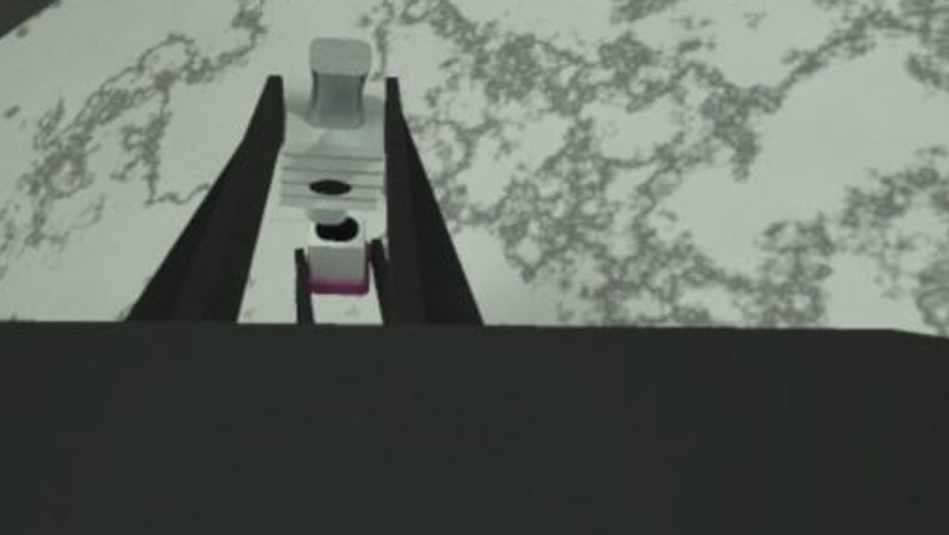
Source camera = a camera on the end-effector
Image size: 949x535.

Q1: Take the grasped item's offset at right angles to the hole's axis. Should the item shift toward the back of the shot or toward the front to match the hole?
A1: Toward the back
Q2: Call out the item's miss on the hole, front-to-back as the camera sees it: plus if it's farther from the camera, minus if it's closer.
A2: -5.7 mm
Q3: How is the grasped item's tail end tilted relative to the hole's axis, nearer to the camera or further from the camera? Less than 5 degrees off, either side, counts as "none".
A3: none
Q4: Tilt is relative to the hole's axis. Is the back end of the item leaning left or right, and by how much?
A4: Right, 4.9°
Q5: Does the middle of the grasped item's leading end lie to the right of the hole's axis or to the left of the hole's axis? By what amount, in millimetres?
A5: left, 2.4 mm
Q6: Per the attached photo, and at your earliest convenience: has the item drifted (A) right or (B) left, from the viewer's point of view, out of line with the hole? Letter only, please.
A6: B
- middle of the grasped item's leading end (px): (326, 213)
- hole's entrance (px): (336, 228)
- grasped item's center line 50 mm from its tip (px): (339, 72)
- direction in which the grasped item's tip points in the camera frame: [-0.09, 0.67, 0.74]
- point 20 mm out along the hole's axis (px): (334, 186)
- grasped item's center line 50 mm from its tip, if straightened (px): (318, 82)
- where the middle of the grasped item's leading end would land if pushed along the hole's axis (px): (328, 249)
